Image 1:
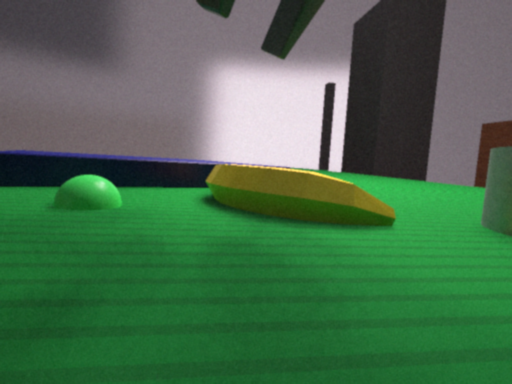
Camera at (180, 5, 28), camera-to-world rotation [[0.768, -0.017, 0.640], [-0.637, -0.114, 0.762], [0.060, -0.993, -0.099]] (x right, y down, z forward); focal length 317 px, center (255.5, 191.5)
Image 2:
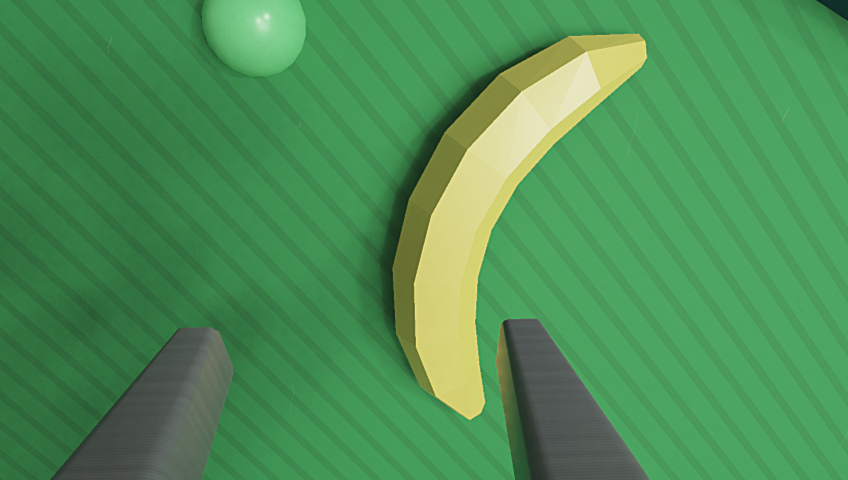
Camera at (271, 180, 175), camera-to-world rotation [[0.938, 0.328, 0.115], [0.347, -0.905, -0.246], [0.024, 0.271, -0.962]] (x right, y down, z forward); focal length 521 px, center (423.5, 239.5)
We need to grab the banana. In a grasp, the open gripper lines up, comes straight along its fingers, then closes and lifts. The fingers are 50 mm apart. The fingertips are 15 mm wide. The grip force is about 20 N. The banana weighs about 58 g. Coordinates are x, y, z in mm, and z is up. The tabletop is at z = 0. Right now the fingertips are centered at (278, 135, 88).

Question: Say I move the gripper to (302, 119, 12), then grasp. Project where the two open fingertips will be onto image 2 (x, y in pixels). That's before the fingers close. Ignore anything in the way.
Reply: (363, 306) and (511, 303)

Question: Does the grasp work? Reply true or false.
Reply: true
